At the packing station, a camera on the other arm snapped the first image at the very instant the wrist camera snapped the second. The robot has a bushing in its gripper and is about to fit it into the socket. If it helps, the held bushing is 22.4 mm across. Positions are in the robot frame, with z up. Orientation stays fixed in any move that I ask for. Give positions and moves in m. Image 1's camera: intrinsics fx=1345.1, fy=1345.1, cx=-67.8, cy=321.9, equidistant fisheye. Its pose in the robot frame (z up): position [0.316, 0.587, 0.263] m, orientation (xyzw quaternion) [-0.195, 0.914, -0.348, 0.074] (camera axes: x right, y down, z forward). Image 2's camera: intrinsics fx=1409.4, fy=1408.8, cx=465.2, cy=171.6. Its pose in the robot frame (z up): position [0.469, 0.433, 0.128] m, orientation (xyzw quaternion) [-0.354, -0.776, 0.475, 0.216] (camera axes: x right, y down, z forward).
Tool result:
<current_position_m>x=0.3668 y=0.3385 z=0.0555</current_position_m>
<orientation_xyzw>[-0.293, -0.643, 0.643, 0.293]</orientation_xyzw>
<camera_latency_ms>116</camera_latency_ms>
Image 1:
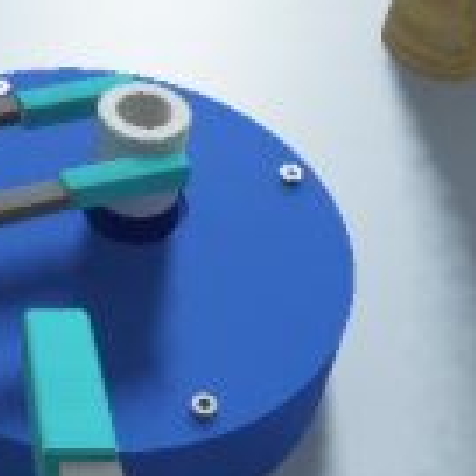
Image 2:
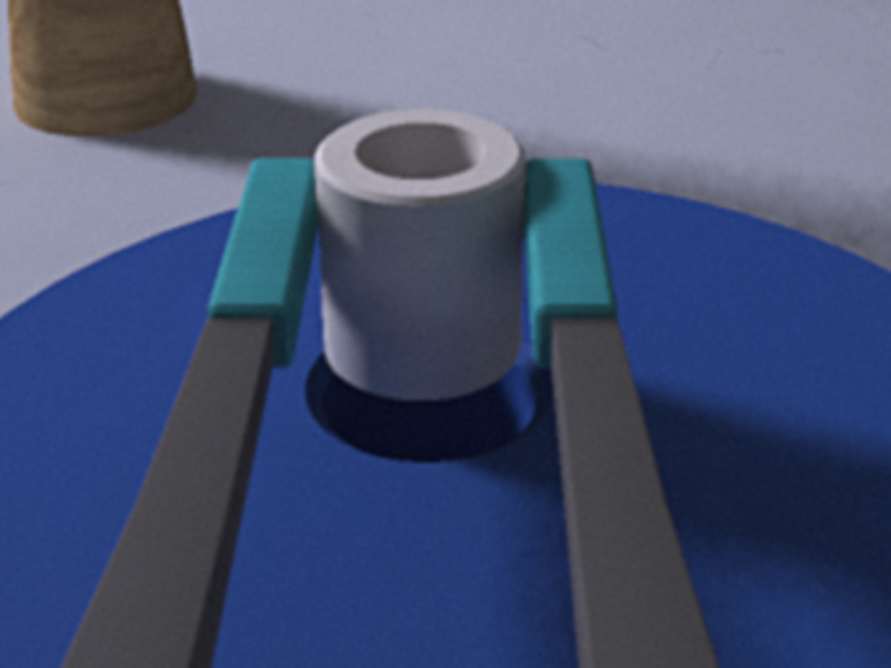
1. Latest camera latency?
116 ms
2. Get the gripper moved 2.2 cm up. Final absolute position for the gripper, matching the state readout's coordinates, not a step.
x=0.3668 y=0.3385 z=0.0775
